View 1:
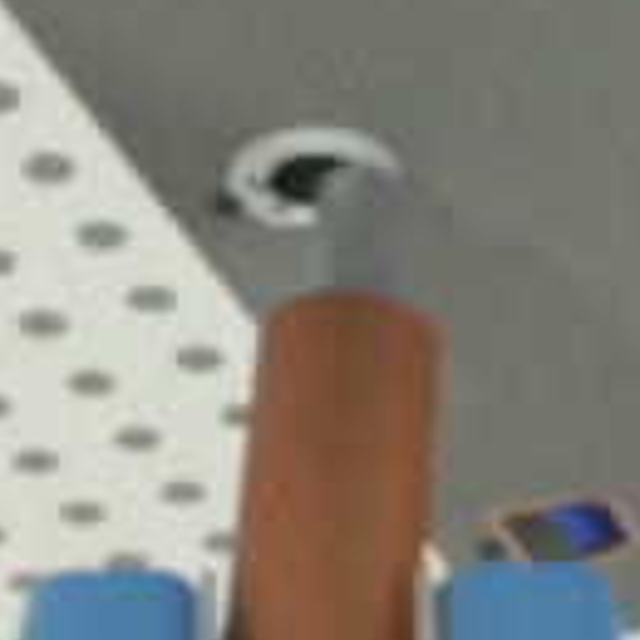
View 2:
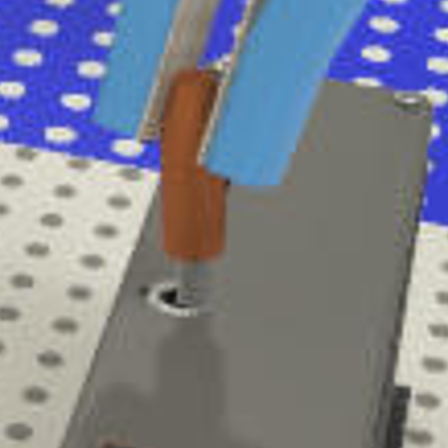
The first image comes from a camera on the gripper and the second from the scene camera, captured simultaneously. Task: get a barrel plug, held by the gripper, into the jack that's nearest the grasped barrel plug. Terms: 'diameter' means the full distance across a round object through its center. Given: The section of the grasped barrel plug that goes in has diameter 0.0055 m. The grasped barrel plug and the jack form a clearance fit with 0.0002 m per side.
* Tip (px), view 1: (363, 183)
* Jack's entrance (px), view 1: (314, 179)
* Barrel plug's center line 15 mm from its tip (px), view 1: (343, 403)
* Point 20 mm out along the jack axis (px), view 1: (319, 479)
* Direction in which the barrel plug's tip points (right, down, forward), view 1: [0.09, -0.72, 0.68]
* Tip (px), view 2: (192, 302)
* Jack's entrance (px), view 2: (177, 298)
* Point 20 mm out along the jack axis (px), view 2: (188, 197)
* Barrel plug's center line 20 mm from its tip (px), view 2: (193, 198)
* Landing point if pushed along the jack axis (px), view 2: (192, 304)
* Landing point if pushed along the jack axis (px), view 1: (363, 178)

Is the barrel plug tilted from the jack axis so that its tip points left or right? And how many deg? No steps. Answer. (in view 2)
5 deg right

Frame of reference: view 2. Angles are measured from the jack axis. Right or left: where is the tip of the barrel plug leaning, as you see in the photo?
right

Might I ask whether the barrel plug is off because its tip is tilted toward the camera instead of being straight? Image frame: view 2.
Yes

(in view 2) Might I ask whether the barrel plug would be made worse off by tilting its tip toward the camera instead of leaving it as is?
Yes

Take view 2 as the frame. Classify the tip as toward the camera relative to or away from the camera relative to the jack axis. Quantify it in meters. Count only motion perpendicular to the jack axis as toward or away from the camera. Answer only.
0.0014 m toward

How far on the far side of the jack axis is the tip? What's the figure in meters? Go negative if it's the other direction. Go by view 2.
-0.0014

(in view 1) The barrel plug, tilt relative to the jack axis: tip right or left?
Right

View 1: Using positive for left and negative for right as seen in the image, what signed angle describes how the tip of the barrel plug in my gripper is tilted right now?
-6°
